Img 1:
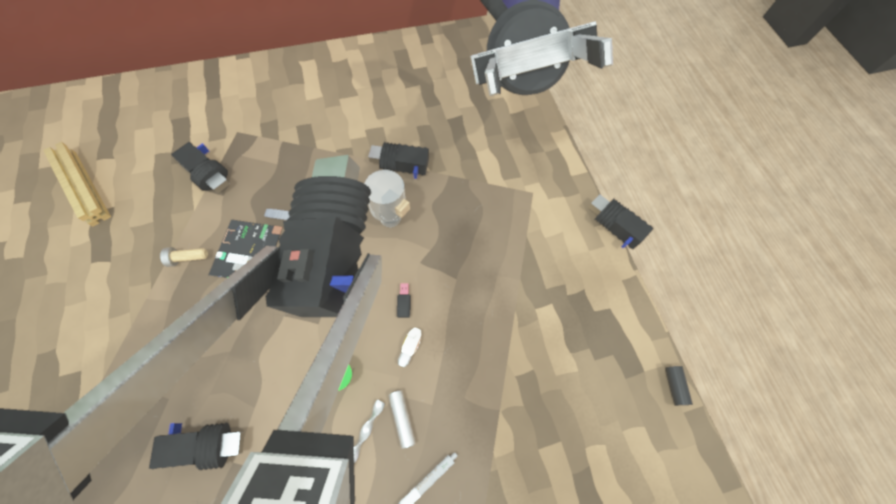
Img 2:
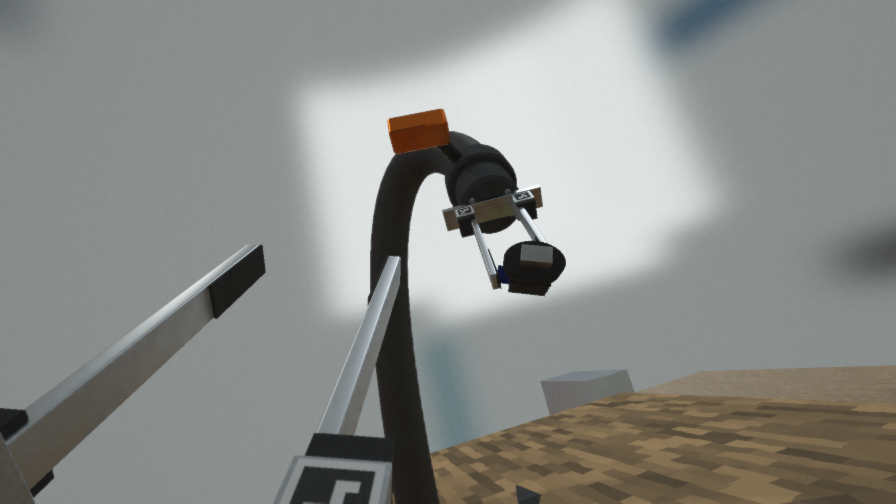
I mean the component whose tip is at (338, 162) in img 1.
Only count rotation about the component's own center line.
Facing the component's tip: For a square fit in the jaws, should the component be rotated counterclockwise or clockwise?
Counterclockwise
